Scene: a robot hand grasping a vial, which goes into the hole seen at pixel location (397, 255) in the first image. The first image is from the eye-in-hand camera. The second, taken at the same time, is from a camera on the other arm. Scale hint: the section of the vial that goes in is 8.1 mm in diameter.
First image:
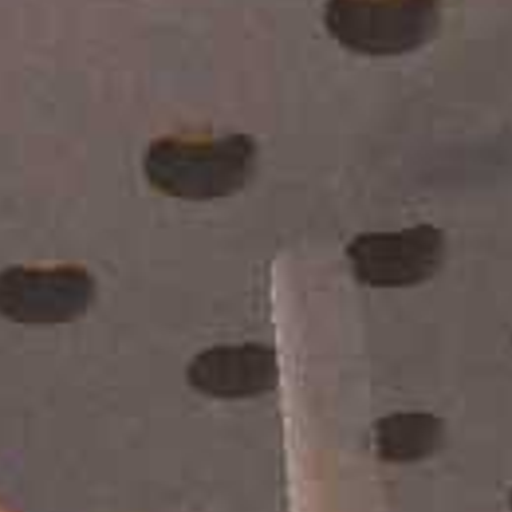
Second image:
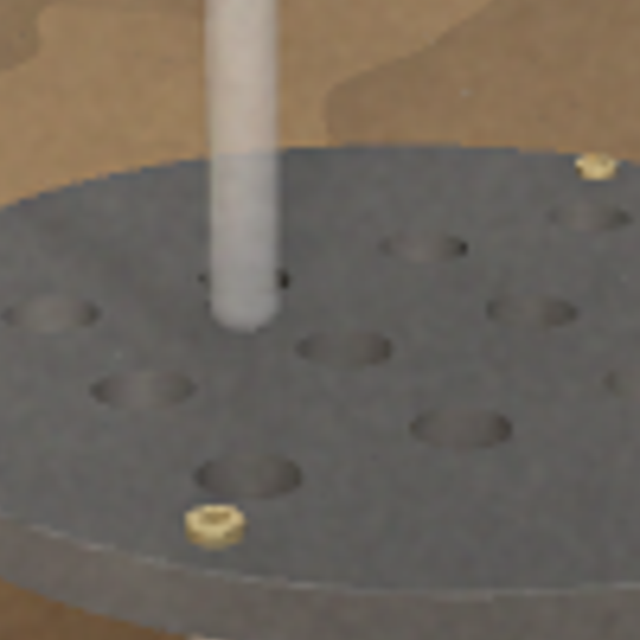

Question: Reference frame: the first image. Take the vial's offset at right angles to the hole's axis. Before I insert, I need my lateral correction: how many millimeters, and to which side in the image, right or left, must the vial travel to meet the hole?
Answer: 8.7 mm, right

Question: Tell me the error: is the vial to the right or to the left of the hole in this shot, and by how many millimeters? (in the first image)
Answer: To the left, 8.7 millimeters

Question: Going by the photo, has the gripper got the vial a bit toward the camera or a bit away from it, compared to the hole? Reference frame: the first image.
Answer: A bit toward the camera, 9.8 mm.

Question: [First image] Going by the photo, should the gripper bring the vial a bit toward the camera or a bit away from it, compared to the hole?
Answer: A bit away from the camera, 9.8 mm.

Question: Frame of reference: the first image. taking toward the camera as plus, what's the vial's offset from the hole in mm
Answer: +9.8 mm
